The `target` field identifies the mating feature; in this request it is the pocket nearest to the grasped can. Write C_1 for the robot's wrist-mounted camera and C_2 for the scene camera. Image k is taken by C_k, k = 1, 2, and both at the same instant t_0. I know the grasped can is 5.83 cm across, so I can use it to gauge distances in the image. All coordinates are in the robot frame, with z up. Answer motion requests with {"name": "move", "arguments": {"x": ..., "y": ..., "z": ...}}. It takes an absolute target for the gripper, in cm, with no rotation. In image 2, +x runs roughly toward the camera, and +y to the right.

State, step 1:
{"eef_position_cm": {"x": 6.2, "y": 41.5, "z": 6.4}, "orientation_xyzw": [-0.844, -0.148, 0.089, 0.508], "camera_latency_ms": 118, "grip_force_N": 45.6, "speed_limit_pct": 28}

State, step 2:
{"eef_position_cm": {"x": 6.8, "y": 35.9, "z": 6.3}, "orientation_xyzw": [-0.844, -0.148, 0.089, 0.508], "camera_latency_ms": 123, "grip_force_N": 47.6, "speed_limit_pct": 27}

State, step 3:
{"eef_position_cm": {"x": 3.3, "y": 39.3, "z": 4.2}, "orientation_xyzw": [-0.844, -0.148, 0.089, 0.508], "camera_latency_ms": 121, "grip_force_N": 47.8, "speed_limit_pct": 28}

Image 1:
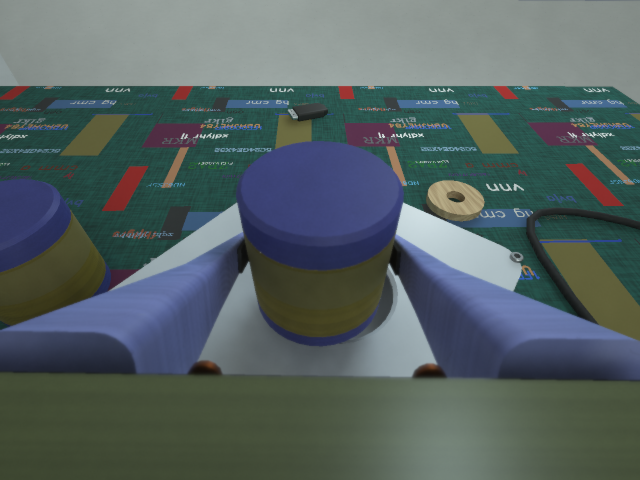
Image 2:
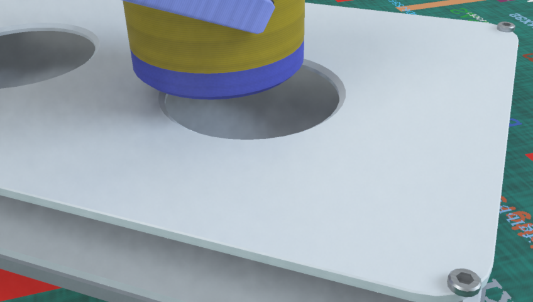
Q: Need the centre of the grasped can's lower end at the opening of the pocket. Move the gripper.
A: {"name": "move", "arguments": {"x": 3.8, "y": 40.5, "z": 3.4}}
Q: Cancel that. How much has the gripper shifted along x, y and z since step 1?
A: {"x": -2.9, "y": -2.2, "z": -2.2}
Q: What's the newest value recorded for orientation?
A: [-0.844, -0.148, 0.089, 0.508]
